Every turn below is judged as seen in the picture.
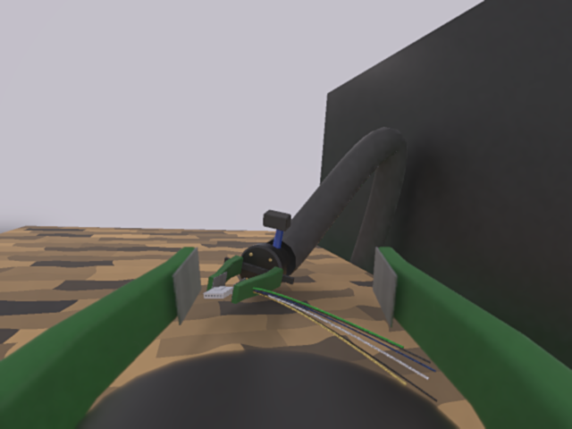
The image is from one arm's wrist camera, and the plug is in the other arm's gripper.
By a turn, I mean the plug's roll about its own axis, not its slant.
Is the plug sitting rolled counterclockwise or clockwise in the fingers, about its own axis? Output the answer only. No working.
counterclockwise

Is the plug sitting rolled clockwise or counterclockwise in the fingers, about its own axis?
counterclockwise
